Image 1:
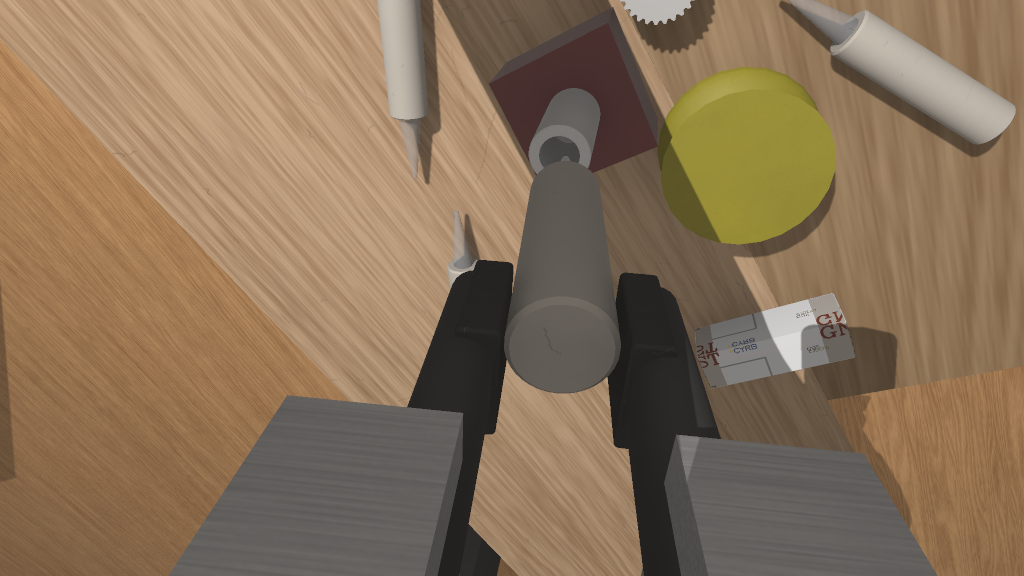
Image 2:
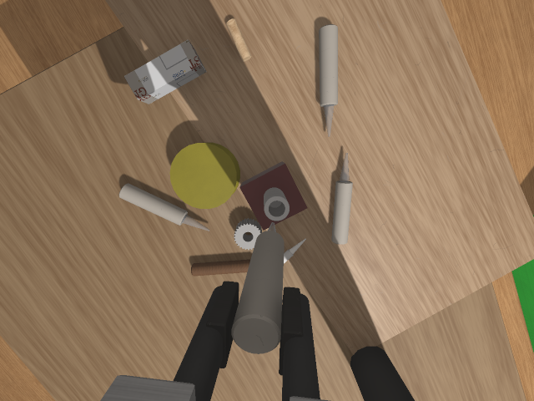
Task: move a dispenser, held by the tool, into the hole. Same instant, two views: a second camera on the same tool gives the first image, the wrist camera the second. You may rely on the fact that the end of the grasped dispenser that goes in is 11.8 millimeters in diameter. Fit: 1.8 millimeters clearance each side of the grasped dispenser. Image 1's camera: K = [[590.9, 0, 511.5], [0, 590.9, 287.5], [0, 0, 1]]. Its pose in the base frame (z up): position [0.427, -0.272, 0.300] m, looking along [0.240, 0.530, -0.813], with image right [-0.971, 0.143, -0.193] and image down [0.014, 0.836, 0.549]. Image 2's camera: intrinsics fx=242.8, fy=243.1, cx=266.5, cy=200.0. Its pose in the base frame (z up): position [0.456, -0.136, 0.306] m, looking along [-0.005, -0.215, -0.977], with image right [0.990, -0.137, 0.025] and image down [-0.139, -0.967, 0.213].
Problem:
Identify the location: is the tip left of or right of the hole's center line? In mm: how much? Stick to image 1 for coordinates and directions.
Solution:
right, 2 mm
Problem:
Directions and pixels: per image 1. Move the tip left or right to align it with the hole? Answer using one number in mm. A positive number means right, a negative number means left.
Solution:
-2
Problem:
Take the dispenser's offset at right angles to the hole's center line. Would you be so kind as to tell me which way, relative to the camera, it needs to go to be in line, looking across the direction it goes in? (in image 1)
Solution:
Away from the camera
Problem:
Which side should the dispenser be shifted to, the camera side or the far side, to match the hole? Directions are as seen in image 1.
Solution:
The far side, 8 mm.
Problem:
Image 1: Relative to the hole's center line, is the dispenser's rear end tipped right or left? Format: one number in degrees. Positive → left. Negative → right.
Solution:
-5
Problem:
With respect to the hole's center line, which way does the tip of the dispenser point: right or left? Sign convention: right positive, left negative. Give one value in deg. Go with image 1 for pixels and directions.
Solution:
-5
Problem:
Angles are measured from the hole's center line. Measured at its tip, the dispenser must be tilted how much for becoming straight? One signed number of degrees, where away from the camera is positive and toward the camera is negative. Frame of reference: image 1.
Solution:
-7°
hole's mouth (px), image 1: (559, 156)
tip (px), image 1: (565, 159)
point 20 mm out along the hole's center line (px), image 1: (552, 177)
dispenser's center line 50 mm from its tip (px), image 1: (564, 213)
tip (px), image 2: (273, 223)
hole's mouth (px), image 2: (276, 208)
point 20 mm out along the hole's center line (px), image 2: (278, 214)
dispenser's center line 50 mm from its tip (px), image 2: (268, 253)
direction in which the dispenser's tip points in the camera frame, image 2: [0.08, -0.30, 0.95]
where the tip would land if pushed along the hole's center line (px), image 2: (271, 216)
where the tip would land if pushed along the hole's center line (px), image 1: (572, 137)
